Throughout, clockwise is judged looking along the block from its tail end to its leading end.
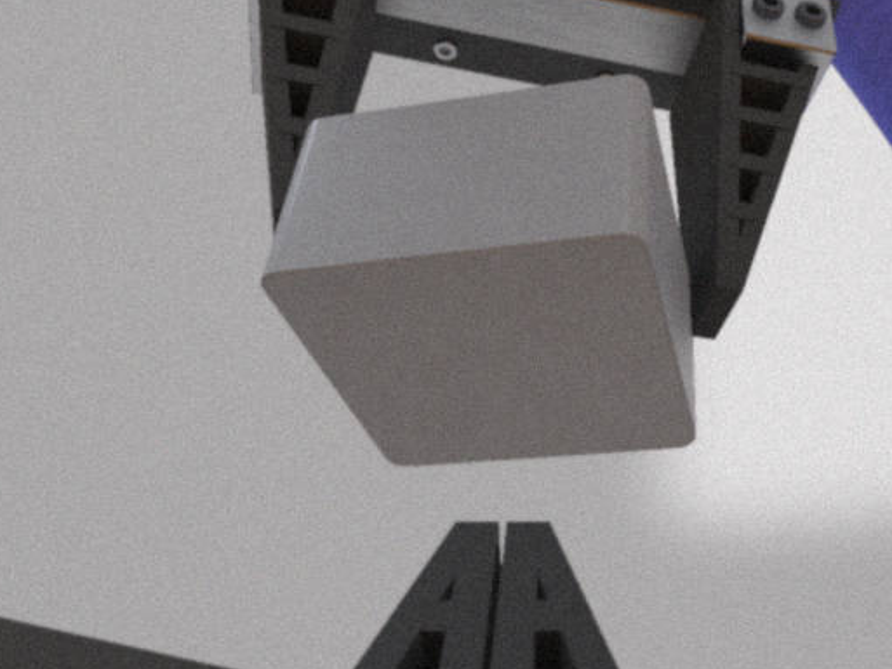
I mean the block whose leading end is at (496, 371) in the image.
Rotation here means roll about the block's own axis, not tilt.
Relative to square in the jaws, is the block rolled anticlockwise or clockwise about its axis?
clockwise
